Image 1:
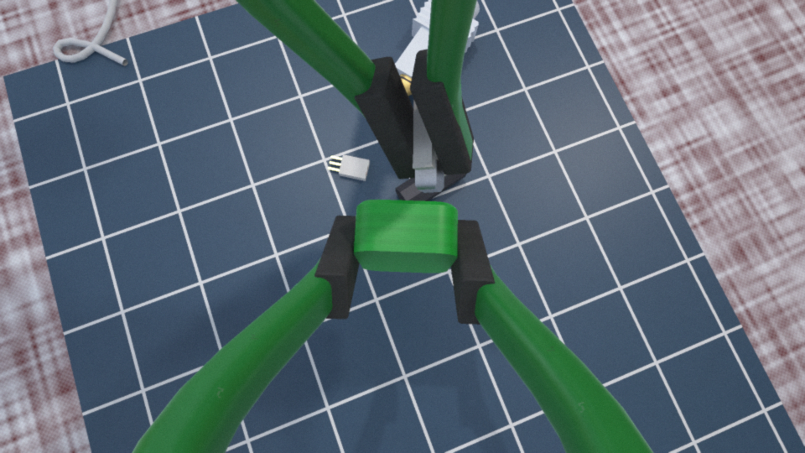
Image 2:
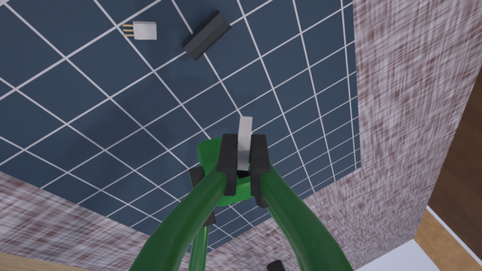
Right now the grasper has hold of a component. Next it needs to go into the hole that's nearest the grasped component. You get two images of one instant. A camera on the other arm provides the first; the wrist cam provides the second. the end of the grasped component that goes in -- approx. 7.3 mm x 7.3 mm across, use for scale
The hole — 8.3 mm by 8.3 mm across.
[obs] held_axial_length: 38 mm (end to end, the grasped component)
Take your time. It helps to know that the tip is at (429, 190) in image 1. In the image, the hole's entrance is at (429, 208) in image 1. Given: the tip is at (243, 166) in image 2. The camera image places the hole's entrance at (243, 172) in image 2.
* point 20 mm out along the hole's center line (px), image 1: (430, 150)
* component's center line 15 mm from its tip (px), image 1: (430, 145)
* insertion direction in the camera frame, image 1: [-0.04, 0.97, -0.23]
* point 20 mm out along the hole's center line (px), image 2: (243, 150)
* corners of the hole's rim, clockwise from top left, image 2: (234, 169), (246, 165), (251, 175), (238, 179)
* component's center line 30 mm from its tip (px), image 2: (244, 135)
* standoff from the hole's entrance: 0.0060 m
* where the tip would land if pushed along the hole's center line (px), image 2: (243, 172)
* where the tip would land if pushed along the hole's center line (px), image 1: (429, 208)
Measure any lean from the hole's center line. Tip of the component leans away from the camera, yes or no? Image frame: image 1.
Yes
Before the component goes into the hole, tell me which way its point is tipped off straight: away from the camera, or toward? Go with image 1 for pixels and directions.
Away
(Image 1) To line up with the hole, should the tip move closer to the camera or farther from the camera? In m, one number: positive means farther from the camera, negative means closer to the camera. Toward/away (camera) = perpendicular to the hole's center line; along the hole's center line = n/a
0.0000
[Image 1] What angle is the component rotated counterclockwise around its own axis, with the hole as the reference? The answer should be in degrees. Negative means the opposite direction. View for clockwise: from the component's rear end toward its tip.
-24
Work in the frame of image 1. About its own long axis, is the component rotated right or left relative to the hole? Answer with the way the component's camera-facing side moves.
left
